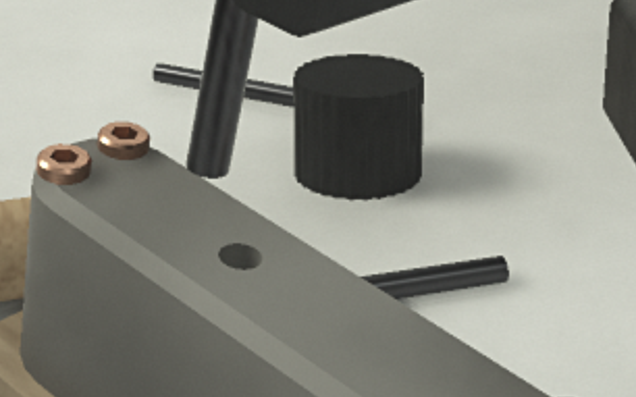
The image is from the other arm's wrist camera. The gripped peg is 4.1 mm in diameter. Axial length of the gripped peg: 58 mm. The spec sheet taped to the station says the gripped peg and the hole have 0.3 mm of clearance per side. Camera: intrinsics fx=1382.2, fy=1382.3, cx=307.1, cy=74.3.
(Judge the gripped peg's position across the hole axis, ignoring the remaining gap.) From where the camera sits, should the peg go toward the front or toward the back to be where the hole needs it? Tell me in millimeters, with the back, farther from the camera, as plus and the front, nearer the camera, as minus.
+9 mm
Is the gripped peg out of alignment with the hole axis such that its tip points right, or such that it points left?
Left
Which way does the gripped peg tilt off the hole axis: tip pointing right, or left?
Left
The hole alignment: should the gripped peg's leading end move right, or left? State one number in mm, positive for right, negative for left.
4
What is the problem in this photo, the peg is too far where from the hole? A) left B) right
A
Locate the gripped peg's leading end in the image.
(207, 167)
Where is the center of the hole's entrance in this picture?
(240, 256)
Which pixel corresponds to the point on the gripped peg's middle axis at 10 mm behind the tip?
(225, 71)
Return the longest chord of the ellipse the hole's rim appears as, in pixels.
44 px
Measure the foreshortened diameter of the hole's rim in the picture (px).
26 px
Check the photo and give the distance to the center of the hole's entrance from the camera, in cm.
14.5 cm
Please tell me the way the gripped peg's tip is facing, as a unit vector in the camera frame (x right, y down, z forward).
[-0.19, 0.89, 0.41]
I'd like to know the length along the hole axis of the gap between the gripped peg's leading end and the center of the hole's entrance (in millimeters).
16 mm
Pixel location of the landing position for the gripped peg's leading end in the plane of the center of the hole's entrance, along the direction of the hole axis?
(189, 301)
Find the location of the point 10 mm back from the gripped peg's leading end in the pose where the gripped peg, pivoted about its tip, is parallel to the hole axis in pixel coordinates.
(220, 73)
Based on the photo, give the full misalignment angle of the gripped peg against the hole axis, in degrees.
4 degrees
